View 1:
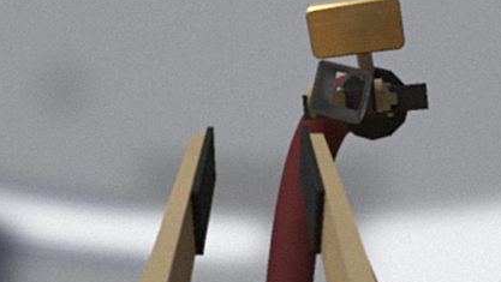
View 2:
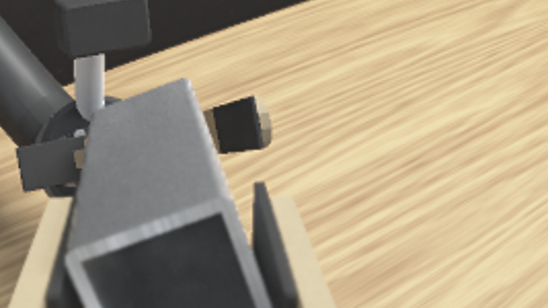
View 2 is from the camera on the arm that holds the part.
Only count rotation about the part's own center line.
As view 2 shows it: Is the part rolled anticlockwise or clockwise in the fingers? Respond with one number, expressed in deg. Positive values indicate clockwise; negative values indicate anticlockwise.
-20
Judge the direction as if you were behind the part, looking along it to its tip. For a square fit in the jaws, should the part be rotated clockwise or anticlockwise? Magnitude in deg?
clockwise, 20°
